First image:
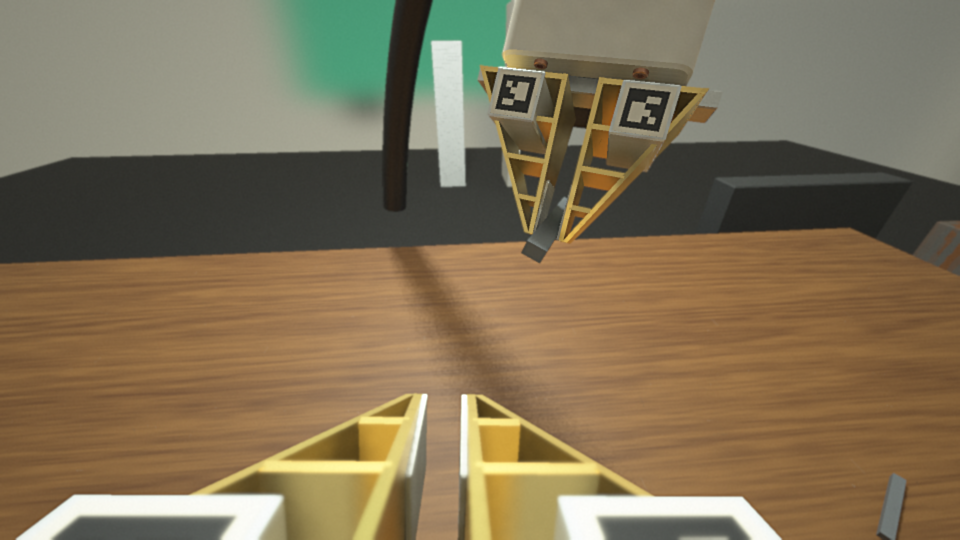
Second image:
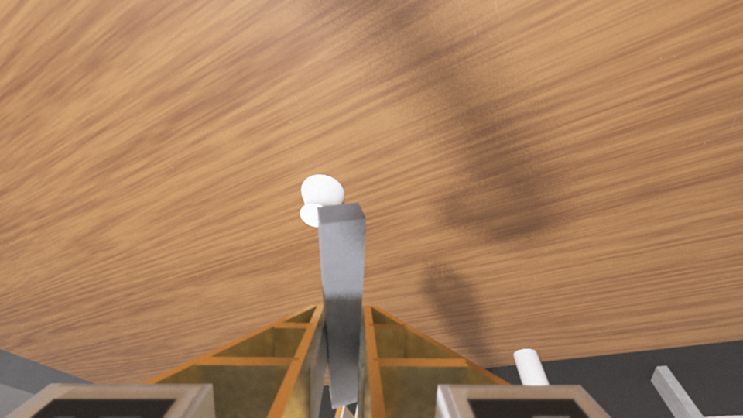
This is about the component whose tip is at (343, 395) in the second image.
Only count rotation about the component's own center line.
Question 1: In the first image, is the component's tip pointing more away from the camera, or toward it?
toward

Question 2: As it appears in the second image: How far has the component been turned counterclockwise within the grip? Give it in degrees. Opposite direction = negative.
16

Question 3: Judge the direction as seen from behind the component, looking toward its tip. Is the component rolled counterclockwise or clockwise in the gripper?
counterclockwise
